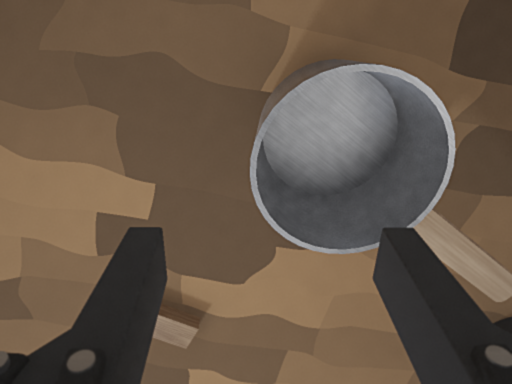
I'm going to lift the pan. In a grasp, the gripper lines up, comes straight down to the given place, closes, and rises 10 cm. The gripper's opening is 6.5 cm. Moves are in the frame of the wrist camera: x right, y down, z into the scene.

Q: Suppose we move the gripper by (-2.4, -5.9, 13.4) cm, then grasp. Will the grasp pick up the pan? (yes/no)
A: yes

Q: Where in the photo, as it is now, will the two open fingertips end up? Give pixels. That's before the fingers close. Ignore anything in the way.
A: (176, 129) and (276, 130)

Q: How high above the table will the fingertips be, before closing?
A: 2.6 cm

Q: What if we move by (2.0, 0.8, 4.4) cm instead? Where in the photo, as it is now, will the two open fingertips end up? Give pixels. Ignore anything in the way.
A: (237, 257) and (391, 256)

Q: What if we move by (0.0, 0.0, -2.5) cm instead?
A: (141, 271) and (408, 270)

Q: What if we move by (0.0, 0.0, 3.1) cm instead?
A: (184, 241) and (351, 241)
